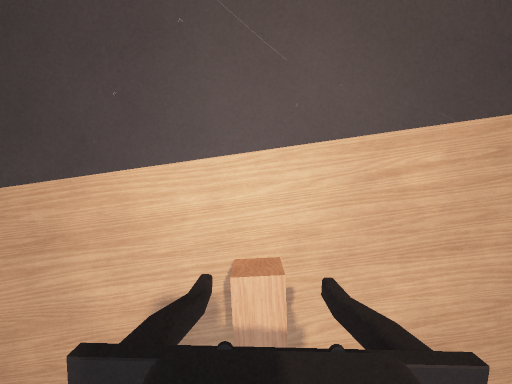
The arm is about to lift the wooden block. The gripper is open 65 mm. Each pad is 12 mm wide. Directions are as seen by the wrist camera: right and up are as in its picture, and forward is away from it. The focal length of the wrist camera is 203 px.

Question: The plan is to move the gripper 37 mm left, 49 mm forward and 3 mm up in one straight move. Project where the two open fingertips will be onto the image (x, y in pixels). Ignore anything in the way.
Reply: (180, 254) and (259, 256)

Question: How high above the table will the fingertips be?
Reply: -1 mm

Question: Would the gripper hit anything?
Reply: Yes.

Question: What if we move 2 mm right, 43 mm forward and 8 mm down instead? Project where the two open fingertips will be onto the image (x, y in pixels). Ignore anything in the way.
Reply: (226, 270) and (307, 272)

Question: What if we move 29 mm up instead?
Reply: (212, 236) and (321, 239)

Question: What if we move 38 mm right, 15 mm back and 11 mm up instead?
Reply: (279, 277) and (404, 281)

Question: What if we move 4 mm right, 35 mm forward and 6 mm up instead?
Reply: (227, 255) and (312, 258)

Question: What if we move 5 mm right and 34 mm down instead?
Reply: (221, 341) and (330, 344)

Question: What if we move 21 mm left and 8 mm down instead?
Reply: (176, 297) and (286, 300)
